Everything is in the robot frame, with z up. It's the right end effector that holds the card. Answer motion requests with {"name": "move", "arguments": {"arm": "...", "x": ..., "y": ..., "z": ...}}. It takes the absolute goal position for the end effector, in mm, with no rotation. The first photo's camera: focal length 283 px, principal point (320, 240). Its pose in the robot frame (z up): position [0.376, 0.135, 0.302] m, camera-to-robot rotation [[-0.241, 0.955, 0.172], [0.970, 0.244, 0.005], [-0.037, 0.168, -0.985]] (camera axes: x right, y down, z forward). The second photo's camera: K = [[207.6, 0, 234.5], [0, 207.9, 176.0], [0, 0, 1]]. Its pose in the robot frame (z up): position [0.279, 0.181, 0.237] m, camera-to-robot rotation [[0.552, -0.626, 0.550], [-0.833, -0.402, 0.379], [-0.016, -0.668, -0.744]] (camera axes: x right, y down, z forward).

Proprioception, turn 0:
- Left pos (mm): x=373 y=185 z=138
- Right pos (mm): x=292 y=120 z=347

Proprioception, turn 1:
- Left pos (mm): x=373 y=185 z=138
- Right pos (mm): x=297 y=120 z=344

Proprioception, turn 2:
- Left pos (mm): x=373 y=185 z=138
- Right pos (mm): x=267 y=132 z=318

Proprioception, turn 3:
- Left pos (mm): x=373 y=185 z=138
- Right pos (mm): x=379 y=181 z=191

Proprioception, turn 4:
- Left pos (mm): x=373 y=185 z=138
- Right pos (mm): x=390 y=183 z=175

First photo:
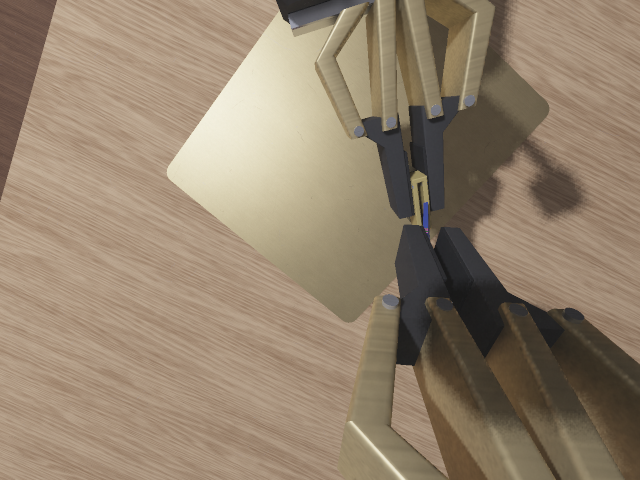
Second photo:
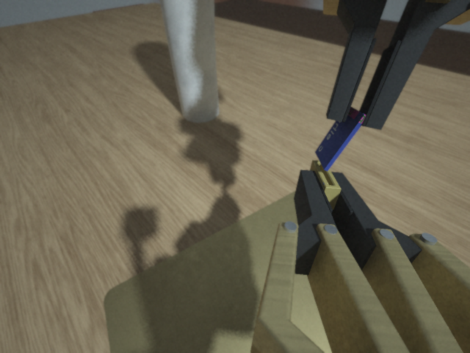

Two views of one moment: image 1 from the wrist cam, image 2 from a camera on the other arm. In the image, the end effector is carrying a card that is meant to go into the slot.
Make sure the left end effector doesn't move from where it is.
{"name": "move", "arguments": {"arm": "left", "x": 373, "y": 185, "z": 138}}
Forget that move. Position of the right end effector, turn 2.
x=267 y=132 z=318
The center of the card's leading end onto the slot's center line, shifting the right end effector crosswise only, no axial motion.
{"name": "move", "arguments": {"arm": "right", "x": 382, "y": 178, "z": 178}}
